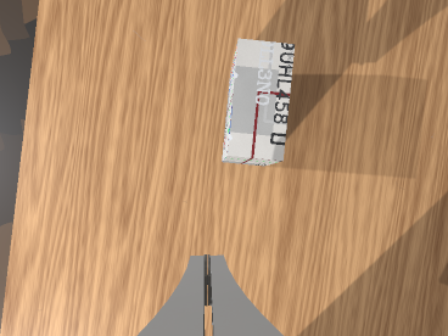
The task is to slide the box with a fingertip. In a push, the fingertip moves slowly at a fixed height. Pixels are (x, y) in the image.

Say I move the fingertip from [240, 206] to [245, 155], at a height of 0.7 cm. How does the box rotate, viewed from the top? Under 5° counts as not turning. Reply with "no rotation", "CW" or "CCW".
no rotation
